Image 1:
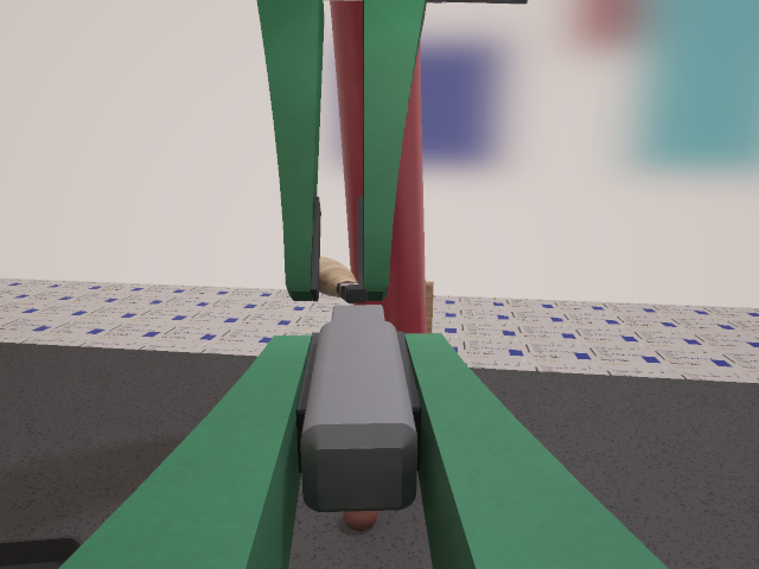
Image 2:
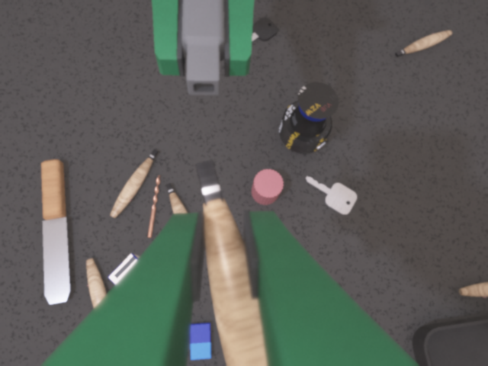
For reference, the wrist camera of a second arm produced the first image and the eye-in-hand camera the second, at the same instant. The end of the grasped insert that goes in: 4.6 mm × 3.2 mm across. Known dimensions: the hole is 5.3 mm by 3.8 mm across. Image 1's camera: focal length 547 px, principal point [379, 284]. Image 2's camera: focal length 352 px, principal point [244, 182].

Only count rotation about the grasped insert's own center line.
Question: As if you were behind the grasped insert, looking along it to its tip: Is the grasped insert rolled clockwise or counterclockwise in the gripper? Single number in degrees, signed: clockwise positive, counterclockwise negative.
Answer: 1.0
